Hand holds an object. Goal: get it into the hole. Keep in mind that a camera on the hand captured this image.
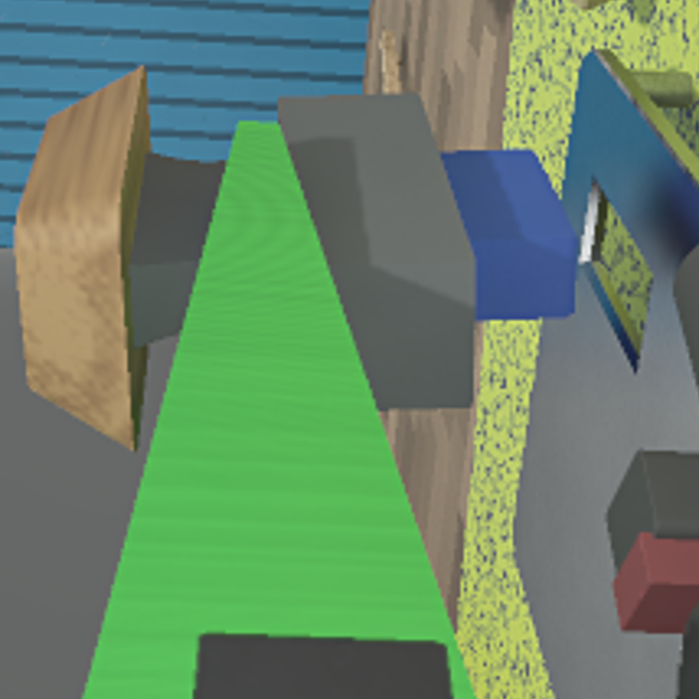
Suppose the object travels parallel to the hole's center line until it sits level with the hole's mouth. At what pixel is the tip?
[614, 231]
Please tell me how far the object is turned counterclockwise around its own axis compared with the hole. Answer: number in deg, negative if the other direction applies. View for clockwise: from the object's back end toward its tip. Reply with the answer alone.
-1
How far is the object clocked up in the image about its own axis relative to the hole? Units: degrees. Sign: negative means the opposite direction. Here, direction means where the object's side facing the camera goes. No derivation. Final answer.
-1
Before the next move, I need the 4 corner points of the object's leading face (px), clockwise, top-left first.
[535, 152], [577, 237], [574, 313], [533, 220]
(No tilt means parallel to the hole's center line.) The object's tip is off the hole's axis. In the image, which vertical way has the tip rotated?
Up
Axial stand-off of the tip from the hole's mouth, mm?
8 mm
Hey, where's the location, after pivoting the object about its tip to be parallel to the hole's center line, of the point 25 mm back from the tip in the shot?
[356, 217]
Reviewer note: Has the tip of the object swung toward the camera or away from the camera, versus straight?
The tip has swung 3° toward the camera.
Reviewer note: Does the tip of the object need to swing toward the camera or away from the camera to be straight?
The tip needs to swing 3° away from the camera.
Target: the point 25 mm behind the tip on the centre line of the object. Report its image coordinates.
[355, 234]
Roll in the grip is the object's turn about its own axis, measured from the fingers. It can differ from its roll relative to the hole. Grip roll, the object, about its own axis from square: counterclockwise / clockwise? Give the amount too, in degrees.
counterclockwise, 16 degrees
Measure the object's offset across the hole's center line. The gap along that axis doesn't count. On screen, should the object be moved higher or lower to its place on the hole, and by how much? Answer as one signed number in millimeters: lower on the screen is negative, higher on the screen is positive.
-5 mm
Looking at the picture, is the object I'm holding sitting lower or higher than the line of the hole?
higher
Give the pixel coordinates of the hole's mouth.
[613, 268]
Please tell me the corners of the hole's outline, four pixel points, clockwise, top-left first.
[594, 184], [649, 279], [635, 364], [582, 260]
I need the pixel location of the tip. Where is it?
[553, 228]
